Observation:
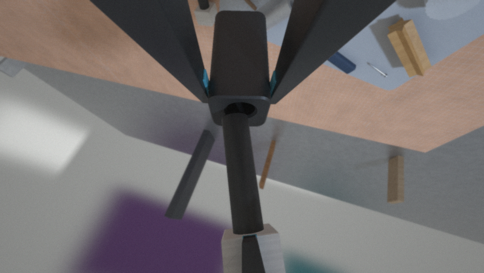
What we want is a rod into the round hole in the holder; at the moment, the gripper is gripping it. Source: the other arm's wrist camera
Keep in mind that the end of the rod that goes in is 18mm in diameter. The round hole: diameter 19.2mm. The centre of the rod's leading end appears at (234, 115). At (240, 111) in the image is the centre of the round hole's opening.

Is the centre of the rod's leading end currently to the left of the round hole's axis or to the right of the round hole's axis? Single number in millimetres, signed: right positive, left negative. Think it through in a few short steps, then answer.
Tip at (234, 115), round hole at (240, 111)
Gap along the axis ≈ 1.3 mm
Pushed straight in, it lands at (234, 114)
Its miss has a component of 6.2 px left
Scale that way ≈ 1.47 px/mm
Offset = 6.2 / 1.47 = 4.2 mm
Final answer: -4.2

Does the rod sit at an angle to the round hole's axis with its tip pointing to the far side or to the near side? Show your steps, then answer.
If it were straight, the rod would be seen about 61° from end-on
It's seen about 67° from end-on
Its back end leans 67 - 61 = 6° to the far side, so its tip points to the near side
Final answer: Near side

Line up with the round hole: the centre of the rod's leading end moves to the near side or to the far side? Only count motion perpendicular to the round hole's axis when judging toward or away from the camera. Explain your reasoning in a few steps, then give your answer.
Tip at (234, 115), round hole at (240, 111)
Gap along the axis ≈ 1.3 mm
Pushed straight in, it lands at (234, 114)
Its miss has a component of 2.8 px to the far side
Scale that way ≈ 0.73 px/mm
Offset = 2.8 / 0.73 = 3.8 mm
Final answer: Near side

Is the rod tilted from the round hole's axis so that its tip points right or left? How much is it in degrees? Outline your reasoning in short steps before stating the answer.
Tip at (234, 115)
50 mm back along its center line: (243, 191)
If it were straight, that would be at (232, 191)
The difference has a component of 11.1 px right
At about 1.67 px/mm, that's 11.1 / 1.67 = 6.6 mm
Its back end leans asin(6.6 / 50) = 8° that way, so its tip points left
Final answer: Left, 8°
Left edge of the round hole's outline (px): (226, 111)
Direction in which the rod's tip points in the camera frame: [-0.12, -0.95, 0.28]
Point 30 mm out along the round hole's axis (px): (240, 154)
